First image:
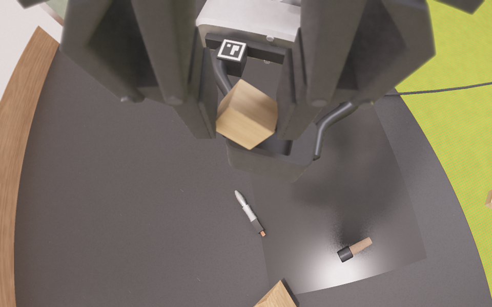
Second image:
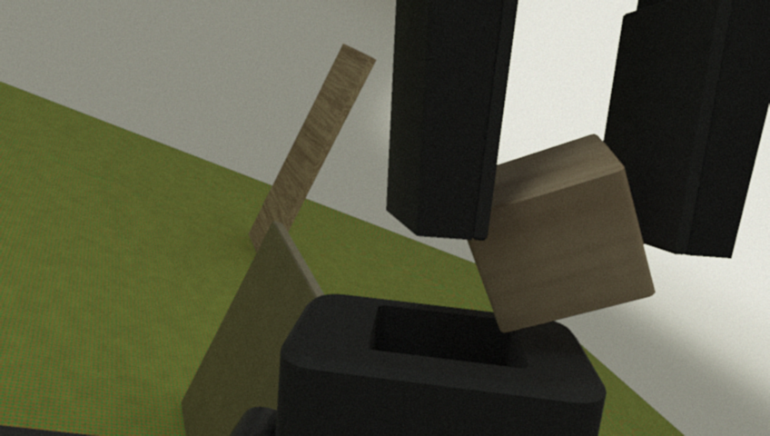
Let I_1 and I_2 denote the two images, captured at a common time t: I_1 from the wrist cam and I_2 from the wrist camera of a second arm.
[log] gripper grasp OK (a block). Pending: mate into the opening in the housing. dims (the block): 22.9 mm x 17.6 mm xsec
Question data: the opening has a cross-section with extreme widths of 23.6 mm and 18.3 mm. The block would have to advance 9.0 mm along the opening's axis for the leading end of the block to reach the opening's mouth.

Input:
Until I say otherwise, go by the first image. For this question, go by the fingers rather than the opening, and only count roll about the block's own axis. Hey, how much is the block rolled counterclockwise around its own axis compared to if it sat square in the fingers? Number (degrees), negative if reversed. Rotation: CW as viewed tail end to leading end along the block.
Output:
-17
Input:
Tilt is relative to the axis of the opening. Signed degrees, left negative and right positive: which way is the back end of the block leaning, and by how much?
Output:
+27°
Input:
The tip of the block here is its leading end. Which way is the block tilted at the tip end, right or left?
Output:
Left
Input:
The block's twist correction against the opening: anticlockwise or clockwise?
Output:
The twist correction is anticlockwise.
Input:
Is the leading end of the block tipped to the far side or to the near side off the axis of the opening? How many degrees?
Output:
7 deg to the near side
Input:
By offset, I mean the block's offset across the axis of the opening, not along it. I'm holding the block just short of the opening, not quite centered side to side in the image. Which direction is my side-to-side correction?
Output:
Rightward.
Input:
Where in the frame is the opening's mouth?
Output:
(271, 134)
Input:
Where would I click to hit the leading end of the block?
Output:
(235, 125)
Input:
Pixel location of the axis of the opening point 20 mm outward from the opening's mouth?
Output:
(276, 117)
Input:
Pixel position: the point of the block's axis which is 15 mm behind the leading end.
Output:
(250, 111)
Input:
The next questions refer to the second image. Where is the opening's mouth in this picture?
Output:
(446, 333)
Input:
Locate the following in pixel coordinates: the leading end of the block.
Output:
(566, 286)
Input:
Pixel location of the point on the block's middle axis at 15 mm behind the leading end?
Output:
(541, 204)
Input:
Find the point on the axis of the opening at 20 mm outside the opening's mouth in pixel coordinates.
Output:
(461, 211)
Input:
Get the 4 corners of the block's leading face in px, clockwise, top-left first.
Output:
(494, 278), (625, 242), (658, 296), (501, 335)
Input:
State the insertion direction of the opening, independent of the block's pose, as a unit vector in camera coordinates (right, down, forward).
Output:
[-0.09, 0.97, 0.22]
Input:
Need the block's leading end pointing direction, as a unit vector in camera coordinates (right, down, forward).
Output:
[0.37, 0.87, 0.33]
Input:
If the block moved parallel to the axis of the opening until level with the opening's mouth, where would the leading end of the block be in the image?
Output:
(558, 337)
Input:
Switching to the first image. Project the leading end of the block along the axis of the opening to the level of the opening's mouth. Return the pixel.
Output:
(235, 132)
